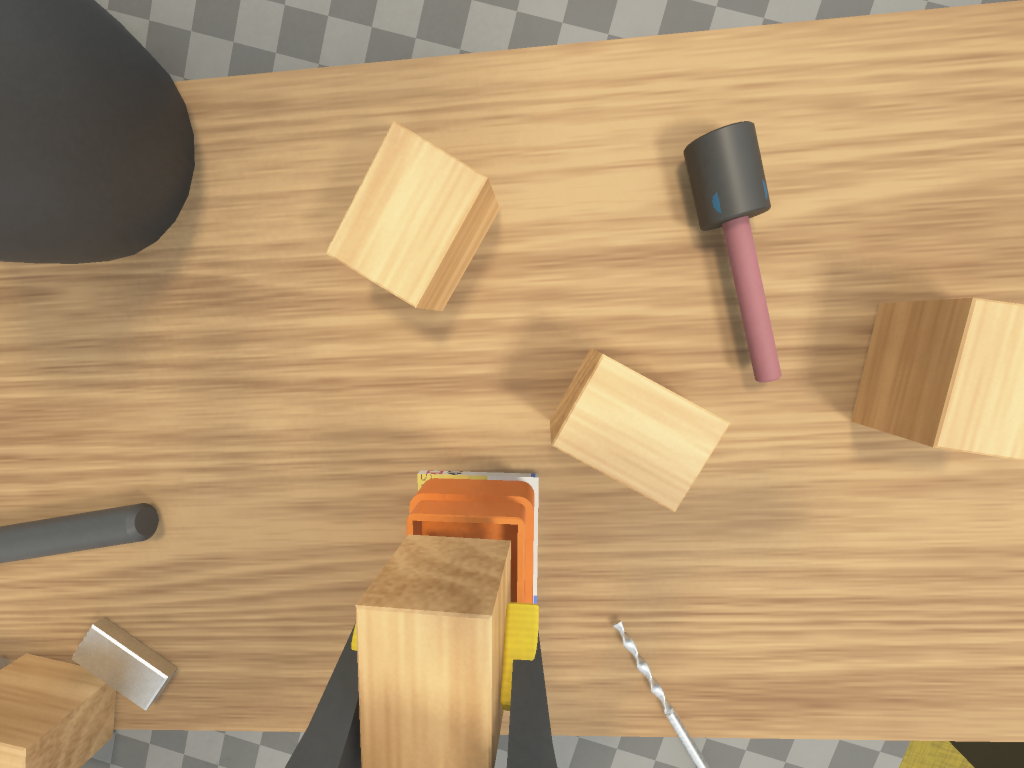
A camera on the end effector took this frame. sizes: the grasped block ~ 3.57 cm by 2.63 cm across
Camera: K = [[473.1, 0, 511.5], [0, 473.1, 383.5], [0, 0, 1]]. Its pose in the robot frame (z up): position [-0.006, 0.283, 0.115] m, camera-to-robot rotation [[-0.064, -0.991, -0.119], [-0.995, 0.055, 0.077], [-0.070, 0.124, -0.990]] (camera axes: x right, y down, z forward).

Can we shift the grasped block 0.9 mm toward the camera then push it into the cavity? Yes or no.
No. That move goes the wrong way. Swing the grasped block's back end 2 degrees right, pivoting on its leading end. Move the grasped block 0.9 mm away from the camera. Then guide it straight in.

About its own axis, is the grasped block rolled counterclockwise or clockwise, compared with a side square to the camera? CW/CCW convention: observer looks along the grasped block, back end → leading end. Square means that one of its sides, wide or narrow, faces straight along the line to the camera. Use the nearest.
Counterclockwise

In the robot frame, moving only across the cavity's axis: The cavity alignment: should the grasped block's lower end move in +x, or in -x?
-x

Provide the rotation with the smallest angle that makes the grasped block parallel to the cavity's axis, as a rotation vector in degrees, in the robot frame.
[2, 0, 0]

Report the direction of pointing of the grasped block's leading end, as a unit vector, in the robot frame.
[0.00, -0.04, -1.00]

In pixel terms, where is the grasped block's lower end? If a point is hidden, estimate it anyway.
(459, 602)

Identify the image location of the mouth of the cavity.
(465, 588)

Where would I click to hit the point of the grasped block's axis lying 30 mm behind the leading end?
(425, 691)

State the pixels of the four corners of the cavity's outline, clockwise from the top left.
(412, 520), (517, 524), (516, 655), (415, 649)

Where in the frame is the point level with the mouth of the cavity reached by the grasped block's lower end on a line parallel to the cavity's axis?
(465, 585)
